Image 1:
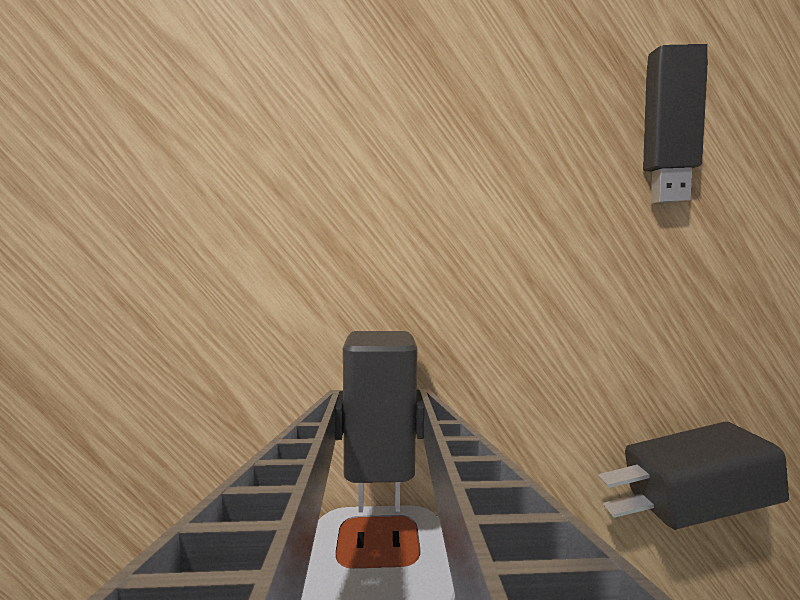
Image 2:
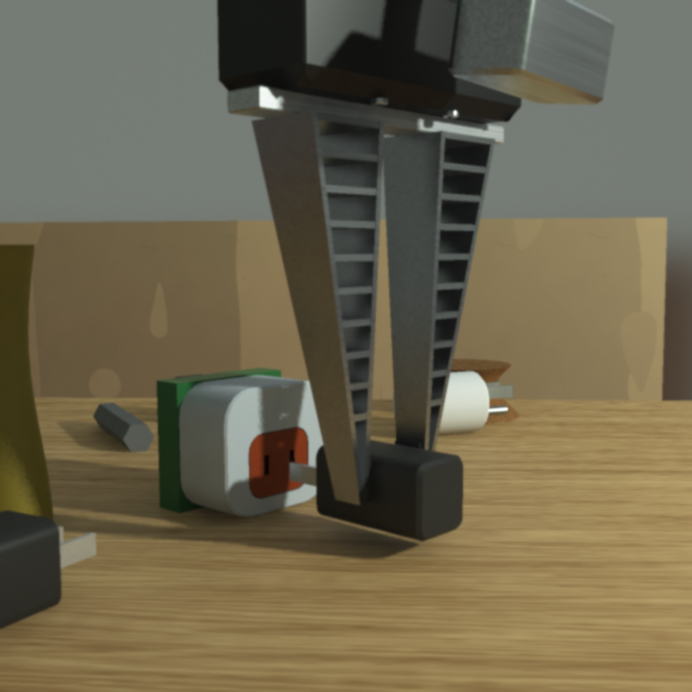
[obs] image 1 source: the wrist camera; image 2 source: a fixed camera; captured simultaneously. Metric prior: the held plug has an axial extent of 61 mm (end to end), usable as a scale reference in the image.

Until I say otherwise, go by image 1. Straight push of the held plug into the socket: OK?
Yes. It's lined up and straight, so guide it straight in.
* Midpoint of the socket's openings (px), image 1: (378, 539)
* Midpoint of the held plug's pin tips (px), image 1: (379, 506)
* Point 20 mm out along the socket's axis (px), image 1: (378, 487)
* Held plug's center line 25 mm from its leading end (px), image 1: (379, 440)
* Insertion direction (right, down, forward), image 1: [-0.01, 0.99, 0.13]
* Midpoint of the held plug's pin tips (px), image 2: (303, 467)
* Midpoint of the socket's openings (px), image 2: (279, 462)
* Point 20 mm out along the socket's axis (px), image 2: (318, 470)
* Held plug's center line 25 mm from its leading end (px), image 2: (356, 479)
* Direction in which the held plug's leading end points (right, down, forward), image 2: [-0.73, -0.06, 0.68]
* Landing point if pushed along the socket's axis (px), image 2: (279, 462)
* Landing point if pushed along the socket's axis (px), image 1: (379, 539)
